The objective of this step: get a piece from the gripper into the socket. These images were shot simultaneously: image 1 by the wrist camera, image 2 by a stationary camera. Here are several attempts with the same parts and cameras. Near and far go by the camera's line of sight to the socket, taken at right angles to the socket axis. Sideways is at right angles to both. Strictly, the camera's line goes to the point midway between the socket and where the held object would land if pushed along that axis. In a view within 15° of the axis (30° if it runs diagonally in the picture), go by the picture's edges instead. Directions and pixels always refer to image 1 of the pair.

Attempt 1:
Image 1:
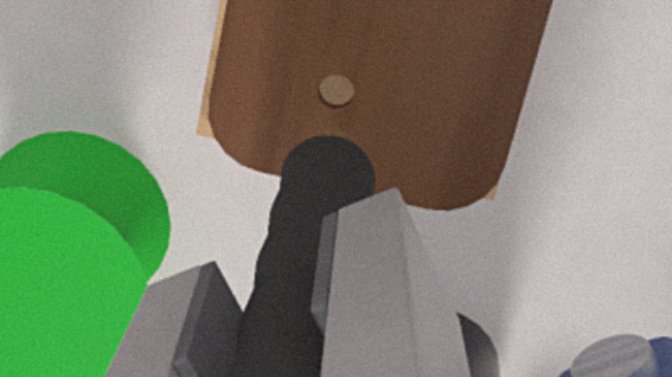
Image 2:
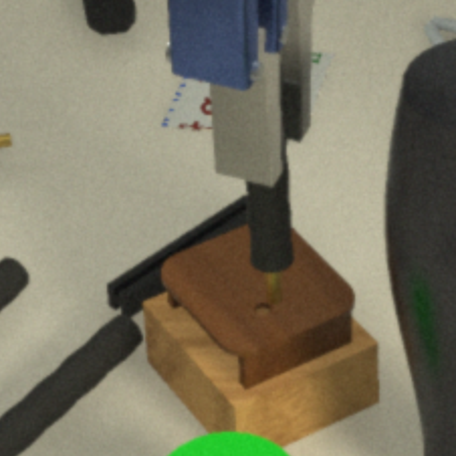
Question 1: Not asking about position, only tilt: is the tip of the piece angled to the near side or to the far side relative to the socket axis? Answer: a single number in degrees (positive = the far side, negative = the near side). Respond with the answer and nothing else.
1
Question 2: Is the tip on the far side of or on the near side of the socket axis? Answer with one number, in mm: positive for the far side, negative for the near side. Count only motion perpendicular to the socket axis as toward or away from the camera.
4.7
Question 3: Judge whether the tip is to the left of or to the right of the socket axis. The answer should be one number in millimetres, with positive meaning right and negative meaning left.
0.7
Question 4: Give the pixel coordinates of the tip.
(334, 142)

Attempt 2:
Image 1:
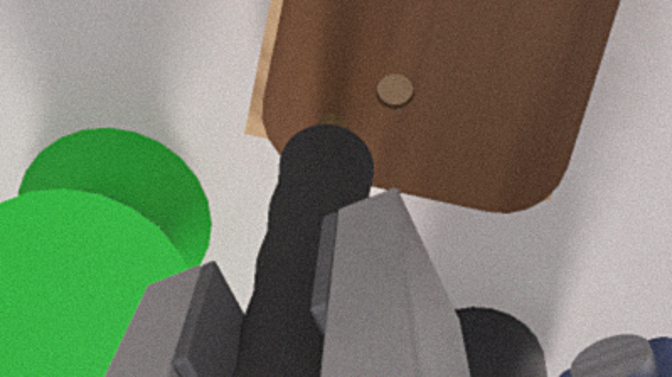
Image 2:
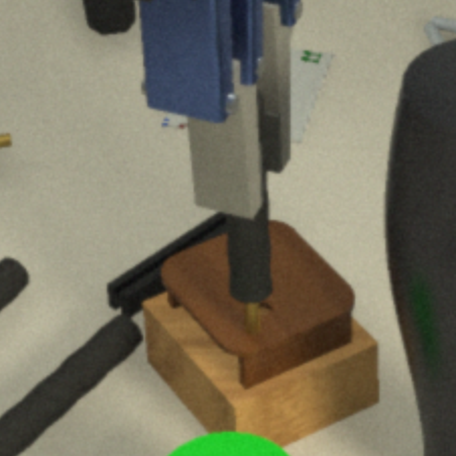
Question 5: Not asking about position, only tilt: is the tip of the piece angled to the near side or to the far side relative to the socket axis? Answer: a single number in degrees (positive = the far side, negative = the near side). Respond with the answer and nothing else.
0
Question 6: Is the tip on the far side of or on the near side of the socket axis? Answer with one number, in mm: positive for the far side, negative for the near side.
5.2
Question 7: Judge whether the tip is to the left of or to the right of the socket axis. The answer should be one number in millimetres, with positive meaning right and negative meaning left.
-7.4
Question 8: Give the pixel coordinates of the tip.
(332, 128)

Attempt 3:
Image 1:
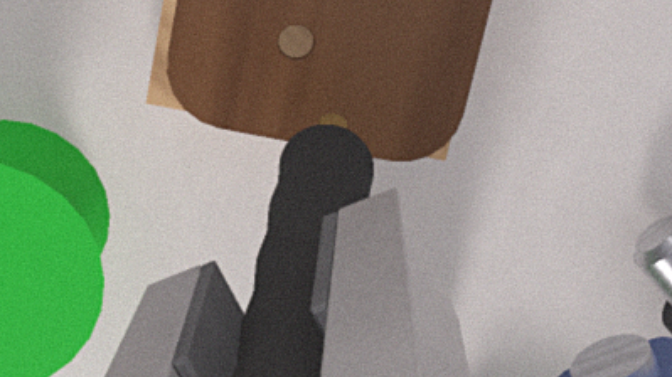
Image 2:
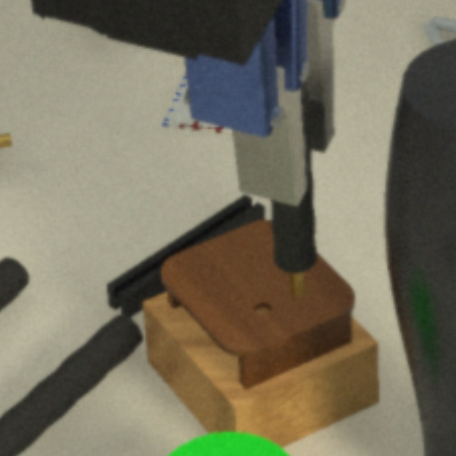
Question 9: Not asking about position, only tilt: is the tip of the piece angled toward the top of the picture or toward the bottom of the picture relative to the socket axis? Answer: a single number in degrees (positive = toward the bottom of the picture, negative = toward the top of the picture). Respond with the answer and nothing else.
-5
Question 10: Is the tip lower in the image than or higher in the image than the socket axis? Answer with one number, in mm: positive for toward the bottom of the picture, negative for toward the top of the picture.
9.1
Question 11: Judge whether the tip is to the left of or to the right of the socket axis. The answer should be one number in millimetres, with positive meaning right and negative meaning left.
3.9
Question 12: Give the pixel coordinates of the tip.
(332, 128)

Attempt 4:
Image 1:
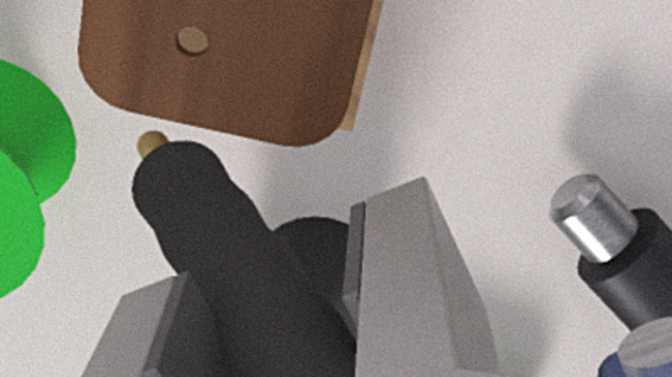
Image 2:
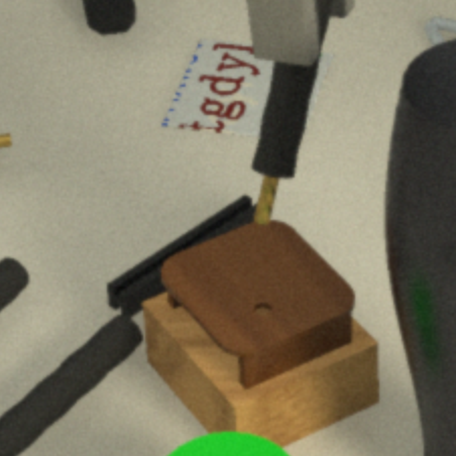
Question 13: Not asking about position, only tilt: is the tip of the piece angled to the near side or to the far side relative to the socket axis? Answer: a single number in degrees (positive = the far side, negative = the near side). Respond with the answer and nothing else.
16
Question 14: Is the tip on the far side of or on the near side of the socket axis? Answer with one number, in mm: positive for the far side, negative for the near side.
1.0
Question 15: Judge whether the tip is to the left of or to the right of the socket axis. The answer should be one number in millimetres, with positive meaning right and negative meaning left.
0.5
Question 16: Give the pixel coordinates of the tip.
(152, 144)

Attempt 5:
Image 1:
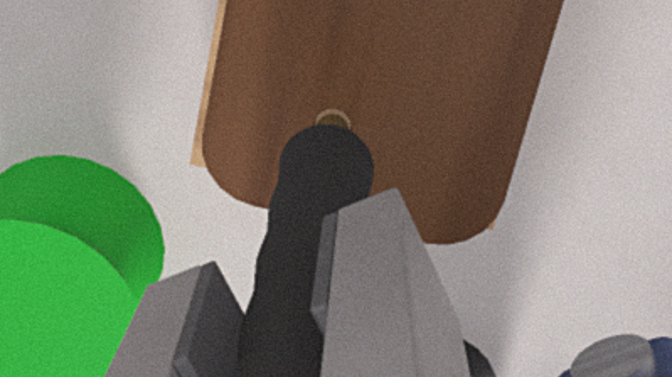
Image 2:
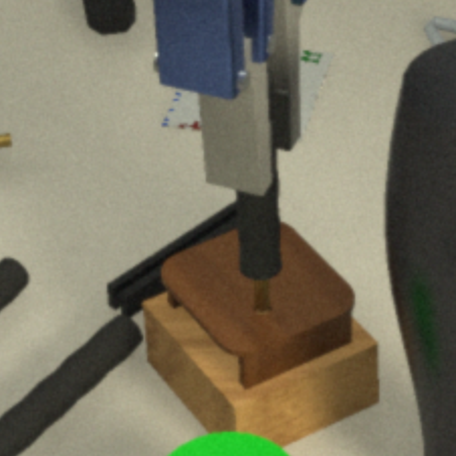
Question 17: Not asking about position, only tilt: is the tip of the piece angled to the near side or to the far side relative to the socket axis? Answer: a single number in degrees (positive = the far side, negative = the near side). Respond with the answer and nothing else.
0
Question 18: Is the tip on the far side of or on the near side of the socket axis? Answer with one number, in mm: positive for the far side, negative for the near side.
0.0
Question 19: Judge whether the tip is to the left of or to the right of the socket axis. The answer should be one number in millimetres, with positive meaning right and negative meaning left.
0.0
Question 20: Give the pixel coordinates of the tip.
(332, 128)

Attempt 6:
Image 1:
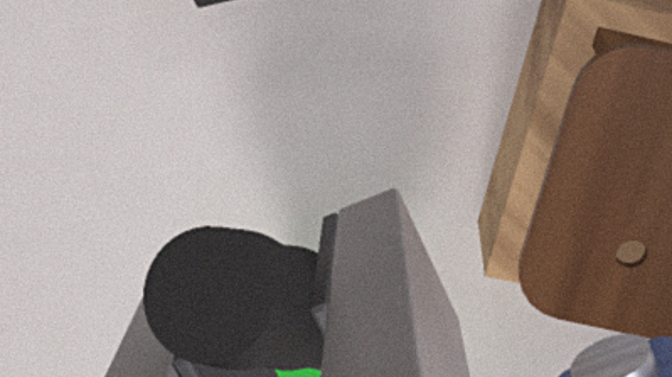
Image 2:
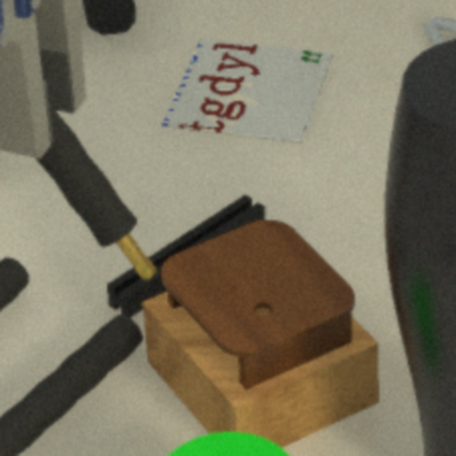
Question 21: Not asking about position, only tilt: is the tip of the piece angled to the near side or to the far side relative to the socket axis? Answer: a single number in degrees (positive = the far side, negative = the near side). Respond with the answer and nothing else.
33
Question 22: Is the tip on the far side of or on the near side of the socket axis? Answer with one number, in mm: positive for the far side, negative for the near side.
-10.9
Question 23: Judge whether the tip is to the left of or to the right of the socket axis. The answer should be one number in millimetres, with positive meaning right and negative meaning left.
-31.1
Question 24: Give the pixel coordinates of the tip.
(412, 328)
